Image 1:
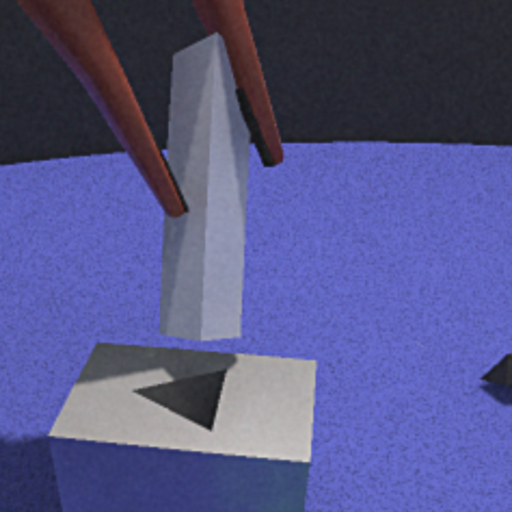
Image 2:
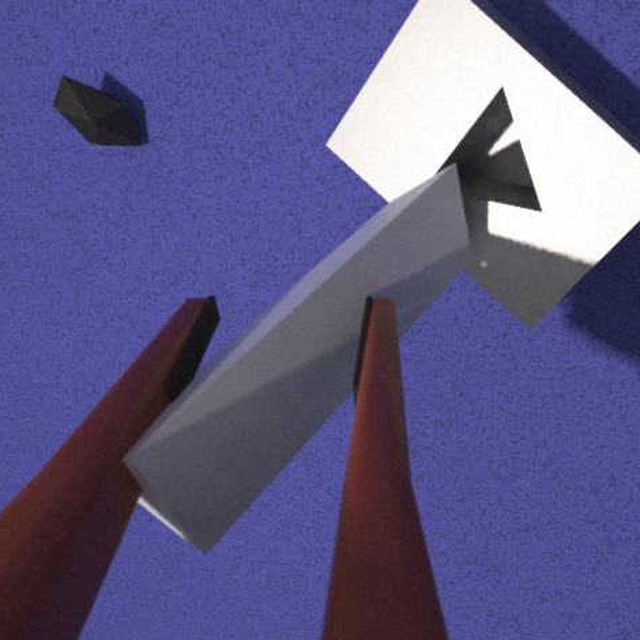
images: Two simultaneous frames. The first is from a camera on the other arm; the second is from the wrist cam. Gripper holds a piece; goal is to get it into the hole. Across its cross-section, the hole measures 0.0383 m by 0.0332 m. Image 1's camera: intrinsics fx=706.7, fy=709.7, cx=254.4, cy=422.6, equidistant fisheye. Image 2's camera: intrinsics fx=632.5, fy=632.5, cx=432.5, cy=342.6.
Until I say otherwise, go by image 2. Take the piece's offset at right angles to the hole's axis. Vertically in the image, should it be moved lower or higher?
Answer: Higher
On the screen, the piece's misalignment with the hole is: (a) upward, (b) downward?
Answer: (b) downward
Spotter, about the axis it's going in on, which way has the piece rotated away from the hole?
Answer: Clockwise
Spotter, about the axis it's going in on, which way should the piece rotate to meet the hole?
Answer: Counterclockwise
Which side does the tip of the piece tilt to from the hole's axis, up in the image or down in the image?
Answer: up
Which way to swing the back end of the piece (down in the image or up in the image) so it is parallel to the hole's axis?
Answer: up
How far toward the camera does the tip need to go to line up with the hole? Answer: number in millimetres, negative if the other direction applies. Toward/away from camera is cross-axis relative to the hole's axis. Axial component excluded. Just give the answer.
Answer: 15.0
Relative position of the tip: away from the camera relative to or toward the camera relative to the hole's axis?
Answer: away
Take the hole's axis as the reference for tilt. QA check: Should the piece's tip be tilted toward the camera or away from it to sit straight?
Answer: The tip should be tilted 24° away from the camera.
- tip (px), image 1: (200, 337)
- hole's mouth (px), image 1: (189, 395)
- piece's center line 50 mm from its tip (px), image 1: (206, 201)
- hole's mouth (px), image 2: (488, 163)
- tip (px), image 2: (438, 209)
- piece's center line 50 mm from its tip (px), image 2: (332, 311)
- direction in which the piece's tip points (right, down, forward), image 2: [0.53, -0.62, 0.58]
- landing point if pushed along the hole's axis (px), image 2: (452, 202)
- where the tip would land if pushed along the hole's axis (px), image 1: (200, 371)
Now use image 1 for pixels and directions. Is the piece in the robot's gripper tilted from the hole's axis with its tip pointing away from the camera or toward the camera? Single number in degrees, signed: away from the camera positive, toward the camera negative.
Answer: -27
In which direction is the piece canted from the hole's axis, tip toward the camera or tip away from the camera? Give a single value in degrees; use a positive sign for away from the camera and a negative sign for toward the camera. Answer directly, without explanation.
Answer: -27
